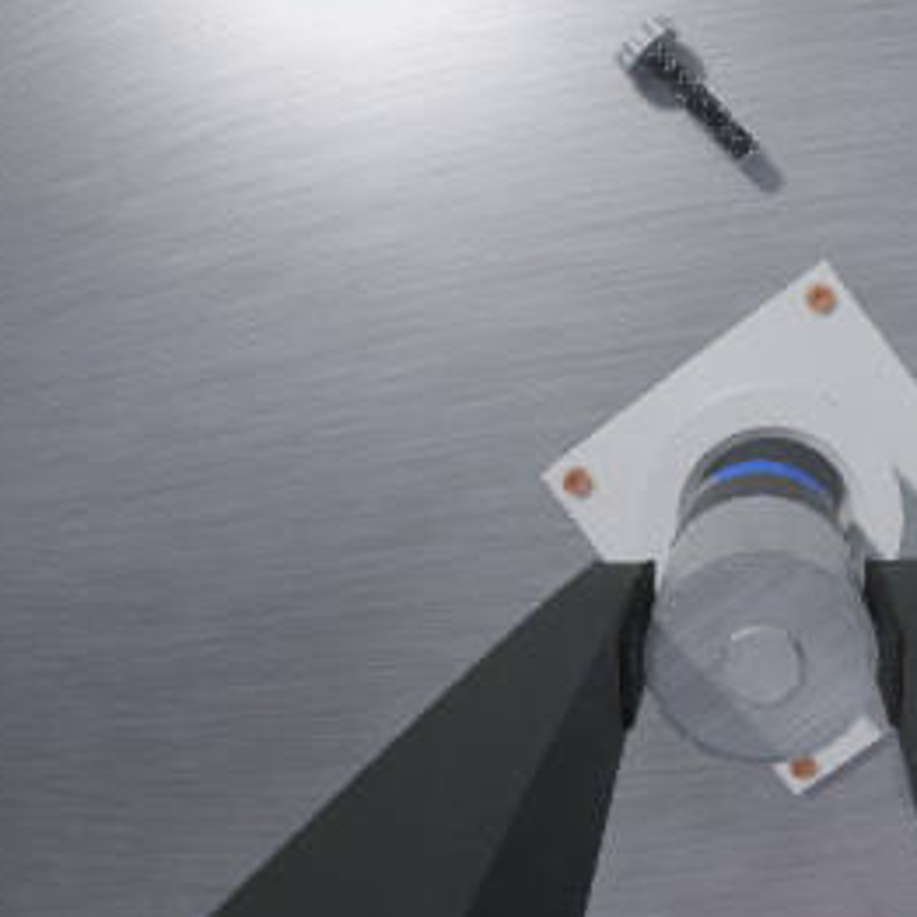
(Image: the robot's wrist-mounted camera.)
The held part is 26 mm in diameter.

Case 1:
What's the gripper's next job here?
Tilt the held part's back end 4° up in the image, pivoting on its tip. Move the held part 1.9 mm right and 1.9 mm up in the image. Then slide it straight in.
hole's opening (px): [771, 520]
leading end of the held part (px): [760, 541]
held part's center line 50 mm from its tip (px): [761, 662]
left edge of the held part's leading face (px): [677, 541]
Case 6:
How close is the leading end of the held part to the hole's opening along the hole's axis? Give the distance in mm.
Unclear when looking along the axis: probably 0 to 12 mm. A look from the side would settle it.
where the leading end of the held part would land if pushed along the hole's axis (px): [760, 531]
